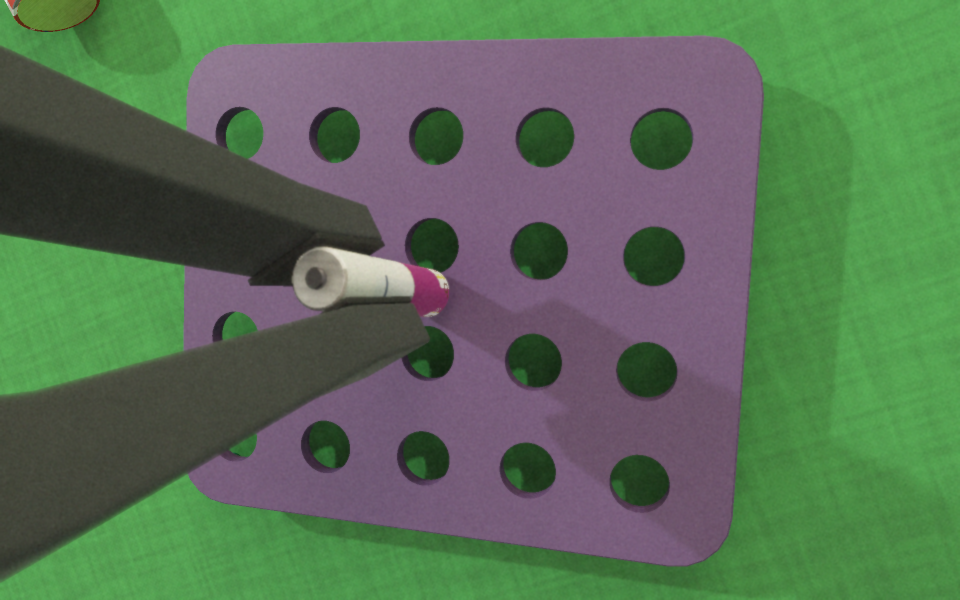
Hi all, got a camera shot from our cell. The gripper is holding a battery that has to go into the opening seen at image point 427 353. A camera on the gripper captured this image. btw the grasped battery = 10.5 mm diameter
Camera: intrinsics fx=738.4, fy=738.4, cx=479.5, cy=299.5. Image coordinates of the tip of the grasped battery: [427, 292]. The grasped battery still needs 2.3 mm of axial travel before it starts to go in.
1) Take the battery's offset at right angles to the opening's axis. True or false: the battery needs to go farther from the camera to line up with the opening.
True
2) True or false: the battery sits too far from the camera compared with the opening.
False
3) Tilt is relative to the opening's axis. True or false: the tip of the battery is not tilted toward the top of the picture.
True
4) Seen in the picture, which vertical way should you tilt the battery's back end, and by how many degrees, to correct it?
Down, 8°
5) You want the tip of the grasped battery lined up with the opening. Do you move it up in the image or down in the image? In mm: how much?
12.7 mm down
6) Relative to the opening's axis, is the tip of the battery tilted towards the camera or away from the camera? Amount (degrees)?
4° towards
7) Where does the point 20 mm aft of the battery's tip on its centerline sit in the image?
[385, 287]
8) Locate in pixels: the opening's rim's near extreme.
[452, 345]
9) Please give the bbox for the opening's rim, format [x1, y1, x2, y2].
[400, 325, 454, 381]
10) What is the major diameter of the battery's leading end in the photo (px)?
46
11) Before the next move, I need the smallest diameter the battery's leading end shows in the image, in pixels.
42
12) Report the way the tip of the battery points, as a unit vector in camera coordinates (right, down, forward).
[0.34, 0.04, 0.94]
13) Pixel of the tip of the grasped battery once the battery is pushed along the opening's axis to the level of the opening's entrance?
[430, 292]
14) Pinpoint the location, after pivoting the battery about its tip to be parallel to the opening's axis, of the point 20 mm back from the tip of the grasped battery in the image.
[396, 299]
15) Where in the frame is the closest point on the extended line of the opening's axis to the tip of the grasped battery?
[424, 354]
